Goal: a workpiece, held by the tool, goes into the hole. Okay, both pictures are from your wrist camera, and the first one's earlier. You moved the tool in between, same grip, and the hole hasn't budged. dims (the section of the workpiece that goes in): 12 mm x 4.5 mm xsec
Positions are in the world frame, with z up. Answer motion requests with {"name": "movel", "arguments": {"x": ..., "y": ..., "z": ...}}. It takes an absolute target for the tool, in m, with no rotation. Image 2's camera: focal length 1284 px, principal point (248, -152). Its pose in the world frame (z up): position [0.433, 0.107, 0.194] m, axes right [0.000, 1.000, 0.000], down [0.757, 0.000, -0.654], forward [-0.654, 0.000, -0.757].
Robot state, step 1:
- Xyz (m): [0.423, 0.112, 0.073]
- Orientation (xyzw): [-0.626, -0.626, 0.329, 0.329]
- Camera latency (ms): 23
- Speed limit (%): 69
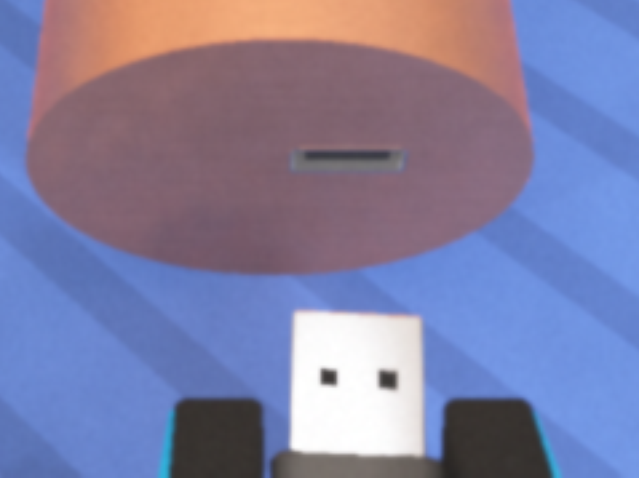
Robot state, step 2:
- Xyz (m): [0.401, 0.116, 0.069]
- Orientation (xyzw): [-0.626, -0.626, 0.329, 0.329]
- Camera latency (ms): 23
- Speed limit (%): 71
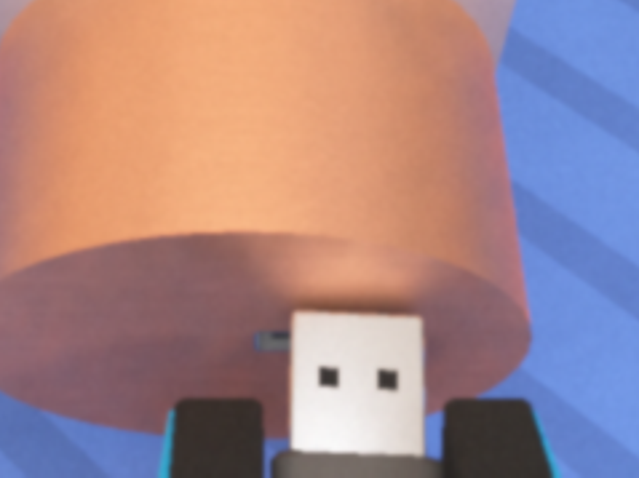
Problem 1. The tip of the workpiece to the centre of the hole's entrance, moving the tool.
{"name": "movel", "arguments": {"x": 0.400, "y": 0.113, "z": 0.061}}
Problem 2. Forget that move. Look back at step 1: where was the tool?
[0.423, 0.112, 0.073]
